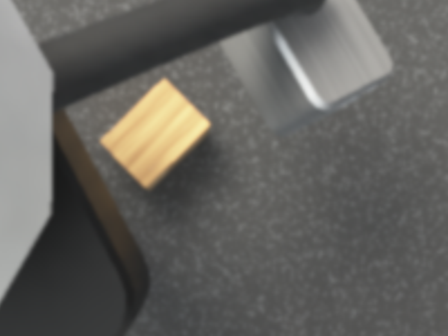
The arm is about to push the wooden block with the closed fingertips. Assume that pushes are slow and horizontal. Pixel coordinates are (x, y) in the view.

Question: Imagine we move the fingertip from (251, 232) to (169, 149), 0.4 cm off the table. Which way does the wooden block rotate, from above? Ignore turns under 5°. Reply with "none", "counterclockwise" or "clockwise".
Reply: none
